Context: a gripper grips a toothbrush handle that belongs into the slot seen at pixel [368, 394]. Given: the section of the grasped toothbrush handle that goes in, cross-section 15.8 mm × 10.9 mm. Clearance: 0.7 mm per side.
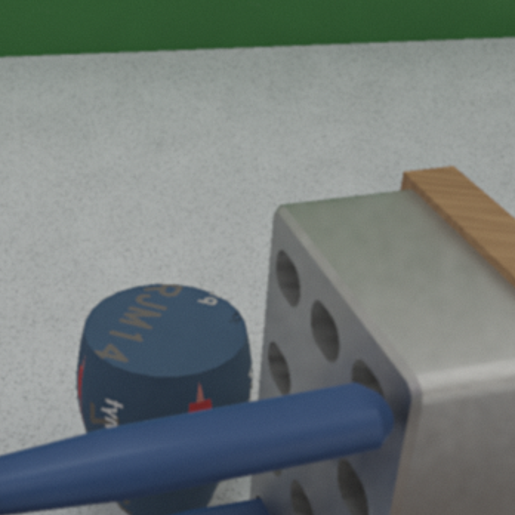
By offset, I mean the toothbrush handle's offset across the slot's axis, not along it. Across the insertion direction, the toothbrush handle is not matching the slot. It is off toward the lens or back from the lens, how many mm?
Toward the lens, 10.7 mm.

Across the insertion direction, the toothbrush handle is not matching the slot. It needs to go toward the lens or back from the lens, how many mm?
Back from the lens, 10.7 mm.

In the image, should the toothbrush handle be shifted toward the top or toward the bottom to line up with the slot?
Toward the top

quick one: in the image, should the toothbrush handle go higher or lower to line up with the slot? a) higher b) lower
a

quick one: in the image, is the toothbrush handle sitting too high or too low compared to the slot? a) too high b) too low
b
